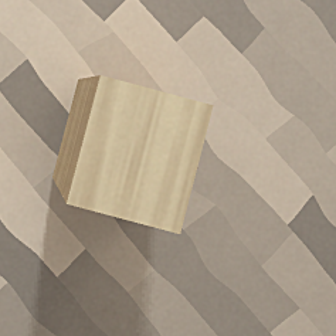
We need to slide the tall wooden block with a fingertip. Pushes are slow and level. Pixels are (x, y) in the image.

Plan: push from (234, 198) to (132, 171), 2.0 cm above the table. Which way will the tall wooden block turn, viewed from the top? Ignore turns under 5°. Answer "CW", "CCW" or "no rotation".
CW
